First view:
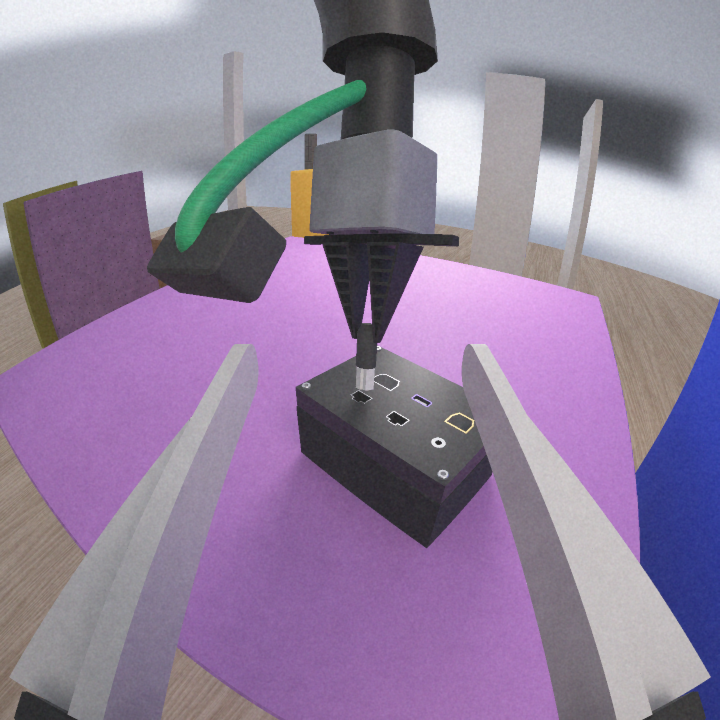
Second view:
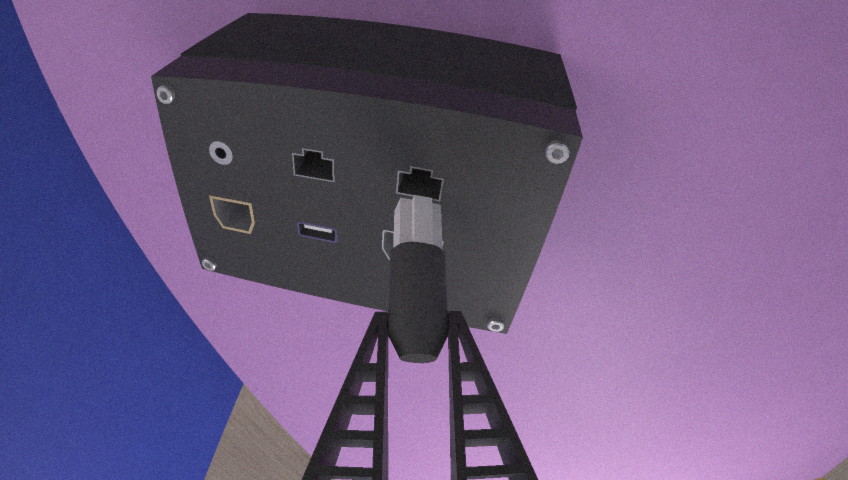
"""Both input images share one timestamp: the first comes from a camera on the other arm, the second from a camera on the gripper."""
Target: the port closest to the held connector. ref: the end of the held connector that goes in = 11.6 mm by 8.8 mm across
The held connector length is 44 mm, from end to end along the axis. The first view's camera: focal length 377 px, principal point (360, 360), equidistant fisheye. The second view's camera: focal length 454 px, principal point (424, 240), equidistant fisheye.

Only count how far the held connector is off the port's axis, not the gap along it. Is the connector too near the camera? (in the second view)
No

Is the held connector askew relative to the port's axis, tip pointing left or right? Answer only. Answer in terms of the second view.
Left

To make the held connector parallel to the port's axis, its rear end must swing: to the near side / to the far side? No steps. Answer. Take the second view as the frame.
Near side

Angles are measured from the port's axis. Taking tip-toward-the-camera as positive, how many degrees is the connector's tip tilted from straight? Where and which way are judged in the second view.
13 degrees

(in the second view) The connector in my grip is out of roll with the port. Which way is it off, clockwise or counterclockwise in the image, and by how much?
Clockwise, by 13°.
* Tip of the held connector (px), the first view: (364, 387)
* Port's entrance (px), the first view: (361, 396)
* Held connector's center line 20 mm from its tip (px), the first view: (366, 359)
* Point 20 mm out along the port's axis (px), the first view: (362, 372)
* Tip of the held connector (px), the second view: (417, 207)
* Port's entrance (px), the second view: (419, 186)
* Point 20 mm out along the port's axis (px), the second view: (406, 232)
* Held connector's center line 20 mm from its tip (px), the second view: (417, 270)
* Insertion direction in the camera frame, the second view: [0.16, -0.67, 0.73]
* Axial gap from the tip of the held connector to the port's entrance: 5.2 mm
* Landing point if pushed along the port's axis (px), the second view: (420, 196)
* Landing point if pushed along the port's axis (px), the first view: (364, 394)

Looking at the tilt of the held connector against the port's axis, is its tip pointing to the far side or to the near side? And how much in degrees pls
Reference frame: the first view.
Near side, 18°

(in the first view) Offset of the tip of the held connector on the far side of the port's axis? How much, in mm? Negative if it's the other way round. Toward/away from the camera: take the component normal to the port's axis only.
3.1

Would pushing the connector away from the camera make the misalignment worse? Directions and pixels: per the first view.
Yes
